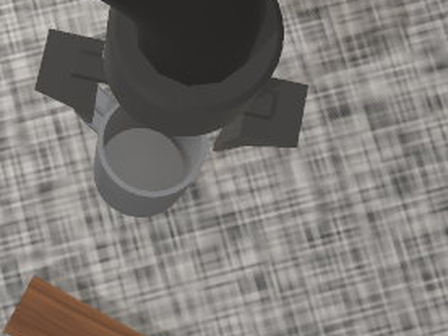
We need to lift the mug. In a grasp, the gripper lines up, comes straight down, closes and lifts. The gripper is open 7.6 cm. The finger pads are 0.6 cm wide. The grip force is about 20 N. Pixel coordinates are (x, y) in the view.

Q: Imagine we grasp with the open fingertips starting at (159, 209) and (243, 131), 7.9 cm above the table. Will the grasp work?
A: No.
